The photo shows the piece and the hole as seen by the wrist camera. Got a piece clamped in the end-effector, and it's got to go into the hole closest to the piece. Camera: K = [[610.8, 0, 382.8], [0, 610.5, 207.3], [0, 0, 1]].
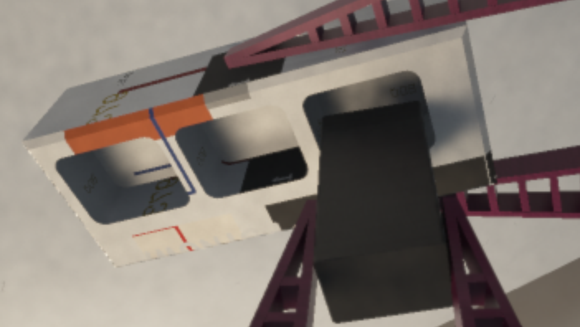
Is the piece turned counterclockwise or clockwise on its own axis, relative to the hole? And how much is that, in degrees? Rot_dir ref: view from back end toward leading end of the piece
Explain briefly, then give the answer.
Across its leading end, its midline runs from (328,146) to (424,130)
Matched to the hole, that would run from (329,150) to (423,126)
So it's rolled about 6° clockwise
=> 6° clockwise

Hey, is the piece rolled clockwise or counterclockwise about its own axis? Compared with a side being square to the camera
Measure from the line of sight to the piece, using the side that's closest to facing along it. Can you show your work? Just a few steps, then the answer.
Across its leading end, its midline runs from (328,146) to (424,130)
Square to the camera, that would run from (327,141) to (424,134)
So it's rolled about 6° counterclockwise
=> Counterclockwise

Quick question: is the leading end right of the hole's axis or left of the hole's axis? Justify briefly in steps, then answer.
Leading end at (376,138), hole at (370,123)
Gap along the axis ≈ 0.9 mm
Pushed straight in, it lands at (376,136)
Its miss has a component of 5.9 px right
Scale that way ≈ 3.44 px/mm
Offset = 5.9 / 3.44 = 1.7 mm
=> Right

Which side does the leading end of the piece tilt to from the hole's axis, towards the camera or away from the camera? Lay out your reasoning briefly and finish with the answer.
Leading end at (376,138)
50 mm back along its center line: (384,258)
If it were straight, that would be at (376,253)
The difference has a component of 5.0 px away from the camera
At about 3.23 px/mm, that's 5.0 / 3.23 = 1.5 mm
Its back end leans asin(1.5 / 50) = 2° that way, so its leading end points towards the camera
=> Towards

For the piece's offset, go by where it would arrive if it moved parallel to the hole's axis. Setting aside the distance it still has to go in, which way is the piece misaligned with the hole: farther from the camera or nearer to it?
Farther

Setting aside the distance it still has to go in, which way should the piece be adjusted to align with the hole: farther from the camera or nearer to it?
Nearer

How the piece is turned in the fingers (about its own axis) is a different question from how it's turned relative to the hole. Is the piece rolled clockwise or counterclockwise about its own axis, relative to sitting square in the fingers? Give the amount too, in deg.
9° counterclockwise

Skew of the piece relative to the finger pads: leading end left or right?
Left
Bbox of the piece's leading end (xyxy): [320, 99, 428, 174]
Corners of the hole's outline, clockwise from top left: (298,97), (417,67), (438,147), (328,173)
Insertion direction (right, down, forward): [-0.01, -0.62, 0.79]
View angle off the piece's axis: 33°
